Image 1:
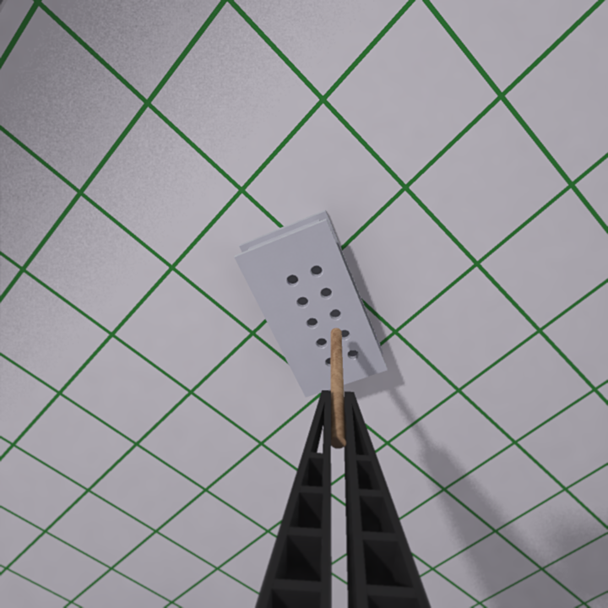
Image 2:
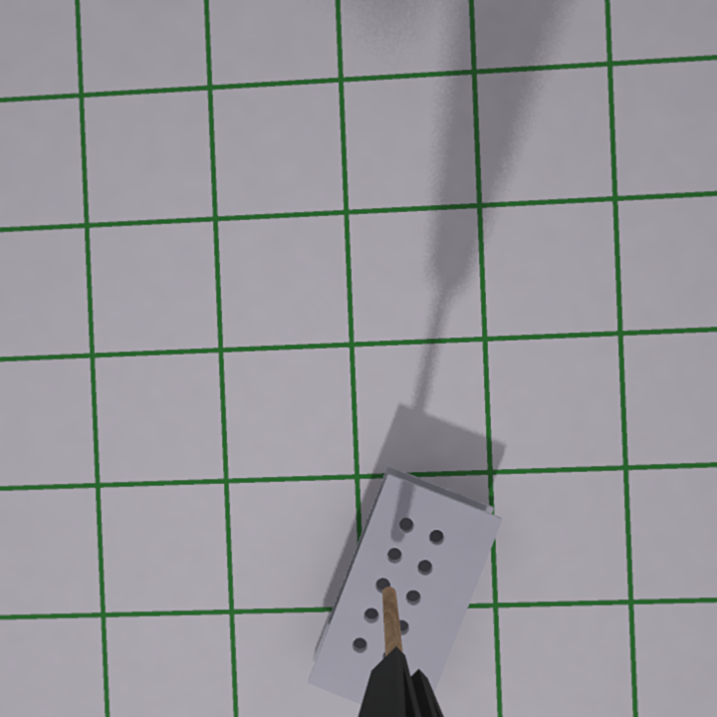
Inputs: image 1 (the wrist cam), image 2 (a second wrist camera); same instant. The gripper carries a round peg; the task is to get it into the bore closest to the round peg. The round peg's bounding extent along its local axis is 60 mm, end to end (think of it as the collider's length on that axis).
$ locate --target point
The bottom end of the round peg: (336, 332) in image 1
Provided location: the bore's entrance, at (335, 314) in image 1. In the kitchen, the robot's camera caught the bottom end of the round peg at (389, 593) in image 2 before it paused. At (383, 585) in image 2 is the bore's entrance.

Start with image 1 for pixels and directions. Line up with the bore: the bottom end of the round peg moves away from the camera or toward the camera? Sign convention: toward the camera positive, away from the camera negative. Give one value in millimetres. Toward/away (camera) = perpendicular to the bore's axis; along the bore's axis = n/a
2.4

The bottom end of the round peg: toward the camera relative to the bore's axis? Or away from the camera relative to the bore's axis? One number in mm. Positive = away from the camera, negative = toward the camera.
2.4

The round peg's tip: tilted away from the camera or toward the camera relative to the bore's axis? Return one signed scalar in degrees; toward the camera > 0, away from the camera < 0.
-0.3

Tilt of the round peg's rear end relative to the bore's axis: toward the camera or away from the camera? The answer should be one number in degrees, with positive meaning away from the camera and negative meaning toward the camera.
-0.3

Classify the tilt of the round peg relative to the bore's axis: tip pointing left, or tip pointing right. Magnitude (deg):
1.9 deg right

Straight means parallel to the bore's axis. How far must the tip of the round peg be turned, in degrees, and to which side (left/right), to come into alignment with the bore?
1.9 degrees, left
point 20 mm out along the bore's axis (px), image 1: (337, 340)
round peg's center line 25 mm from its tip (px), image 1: (336, 369)
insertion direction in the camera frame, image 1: [0.01, -0.44, 0.90]
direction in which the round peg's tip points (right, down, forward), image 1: [0.05, -0.43, 0.90]
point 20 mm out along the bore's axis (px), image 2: (383, 614)
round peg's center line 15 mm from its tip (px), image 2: (391, 618)
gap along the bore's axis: 10.1 mm
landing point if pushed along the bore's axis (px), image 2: (388, 580)
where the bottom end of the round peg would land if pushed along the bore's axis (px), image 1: (335, 320)
